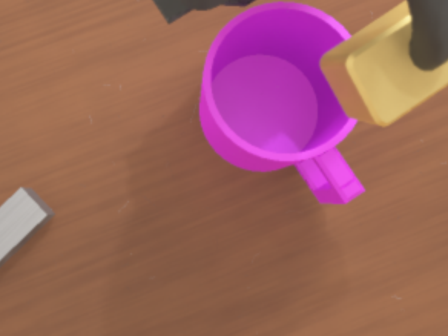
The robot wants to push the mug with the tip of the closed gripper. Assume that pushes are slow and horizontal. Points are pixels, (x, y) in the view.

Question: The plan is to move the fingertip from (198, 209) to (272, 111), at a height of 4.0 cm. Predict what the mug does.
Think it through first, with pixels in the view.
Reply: In the view, it goes mostly up.
The center of mass is at (274, 108).
The push's line passes through the center of mass.
Pushing up, through the center of mass, slides it with almost no turn.
Answer: It slides along with almost no turn.
